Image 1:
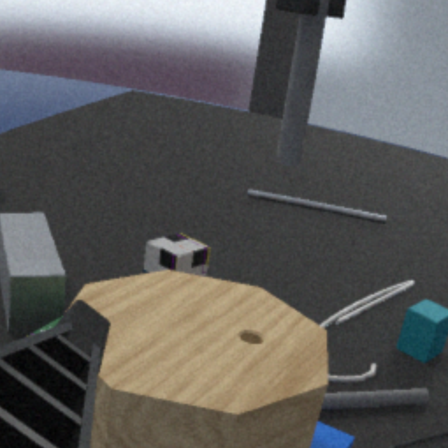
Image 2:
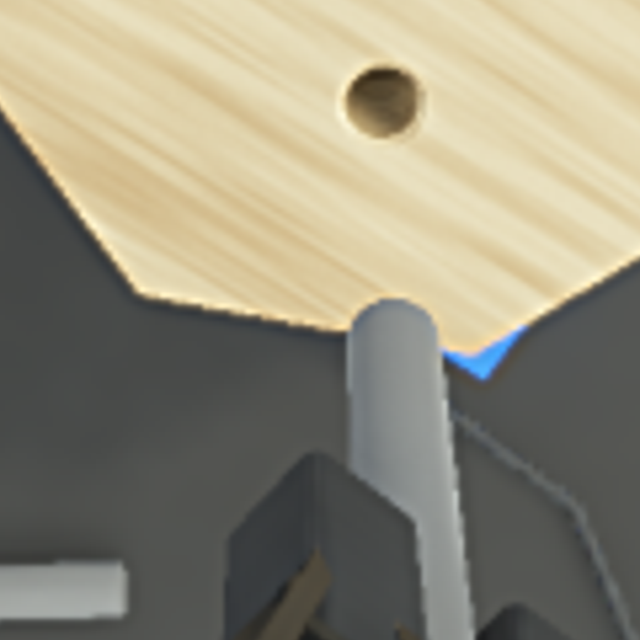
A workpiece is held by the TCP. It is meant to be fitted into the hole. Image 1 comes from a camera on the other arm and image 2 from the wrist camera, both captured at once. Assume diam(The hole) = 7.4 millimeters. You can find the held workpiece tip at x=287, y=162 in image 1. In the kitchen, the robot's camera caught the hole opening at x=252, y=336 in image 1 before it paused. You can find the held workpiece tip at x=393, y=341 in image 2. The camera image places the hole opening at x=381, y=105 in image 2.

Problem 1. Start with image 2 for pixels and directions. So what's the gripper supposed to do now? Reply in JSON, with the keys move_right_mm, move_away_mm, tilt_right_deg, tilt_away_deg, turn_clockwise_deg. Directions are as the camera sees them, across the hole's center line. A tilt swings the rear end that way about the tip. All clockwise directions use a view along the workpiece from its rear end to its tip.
{"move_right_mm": 0.6, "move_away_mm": -0.5, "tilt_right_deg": 0, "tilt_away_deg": 0, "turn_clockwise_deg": 0}
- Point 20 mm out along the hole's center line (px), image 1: x=263, y=279
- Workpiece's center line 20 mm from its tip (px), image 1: x=299, y=94
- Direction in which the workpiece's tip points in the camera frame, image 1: [-0.12, 0.87, 0.49]
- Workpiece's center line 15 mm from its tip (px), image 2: x=398, y=424
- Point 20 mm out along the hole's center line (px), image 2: x=387, y=173
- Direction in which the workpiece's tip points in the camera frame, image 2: [0.01, -0.39, 0.92]
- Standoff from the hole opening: 57 mm
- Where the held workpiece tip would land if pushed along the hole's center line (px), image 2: x=376, y=110
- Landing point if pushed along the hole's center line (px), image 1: x=254, y=337
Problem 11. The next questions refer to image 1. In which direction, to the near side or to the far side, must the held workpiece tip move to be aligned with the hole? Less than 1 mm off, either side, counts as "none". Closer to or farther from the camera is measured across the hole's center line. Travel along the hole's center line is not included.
none
